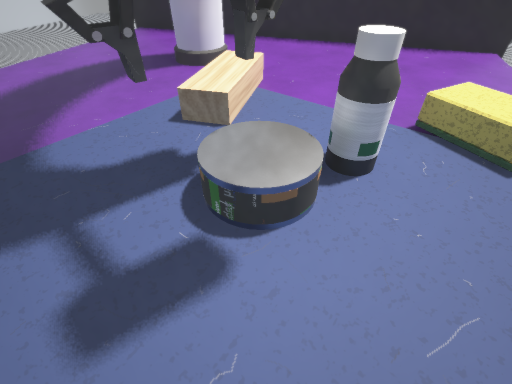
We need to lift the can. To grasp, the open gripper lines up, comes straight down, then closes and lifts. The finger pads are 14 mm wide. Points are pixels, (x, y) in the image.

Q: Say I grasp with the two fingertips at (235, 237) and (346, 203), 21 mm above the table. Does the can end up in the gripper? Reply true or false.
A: false
